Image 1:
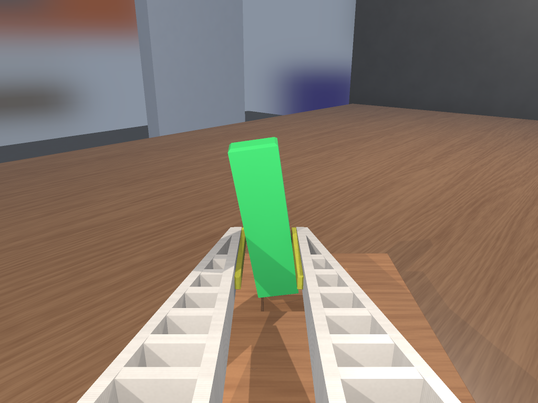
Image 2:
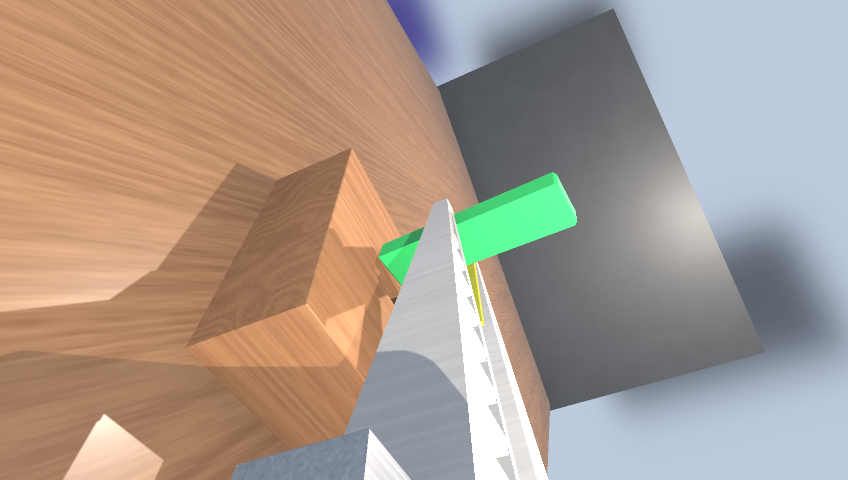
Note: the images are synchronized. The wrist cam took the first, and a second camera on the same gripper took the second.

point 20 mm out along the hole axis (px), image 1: (290, 260)
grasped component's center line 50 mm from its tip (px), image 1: (261, 192)
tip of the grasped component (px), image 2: (391, 267)
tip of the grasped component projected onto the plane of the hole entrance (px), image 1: (278, 296)
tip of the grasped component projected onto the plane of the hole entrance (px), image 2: (385, 269)
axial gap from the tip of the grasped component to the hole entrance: 0.27 cm
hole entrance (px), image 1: (289, 301)

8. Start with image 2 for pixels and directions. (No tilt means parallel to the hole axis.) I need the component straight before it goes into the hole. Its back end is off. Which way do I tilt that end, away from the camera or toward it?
Away from the camera.

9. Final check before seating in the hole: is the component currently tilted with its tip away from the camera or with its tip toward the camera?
It is tilted with its tip 13° away from the camera.
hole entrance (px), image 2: (390, 284)
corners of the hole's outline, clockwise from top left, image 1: (263, 293), (314, 293), (317, 309), (263, 309)
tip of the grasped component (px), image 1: (278, 291)

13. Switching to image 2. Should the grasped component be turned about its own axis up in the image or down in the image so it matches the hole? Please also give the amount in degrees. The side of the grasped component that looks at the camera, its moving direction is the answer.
0°

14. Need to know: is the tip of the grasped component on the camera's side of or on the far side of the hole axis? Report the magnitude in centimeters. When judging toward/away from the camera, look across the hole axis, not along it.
far side, 0.04 cm

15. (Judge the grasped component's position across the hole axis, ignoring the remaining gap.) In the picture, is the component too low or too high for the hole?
It's too high in the picture.

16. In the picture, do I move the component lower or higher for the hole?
Move it lower in the picture.

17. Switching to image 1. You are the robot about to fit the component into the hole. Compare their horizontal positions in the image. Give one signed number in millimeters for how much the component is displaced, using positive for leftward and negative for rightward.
+4.9 mm

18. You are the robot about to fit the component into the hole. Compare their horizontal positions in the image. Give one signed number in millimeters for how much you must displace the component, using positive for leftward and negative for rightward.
-4.9 mm
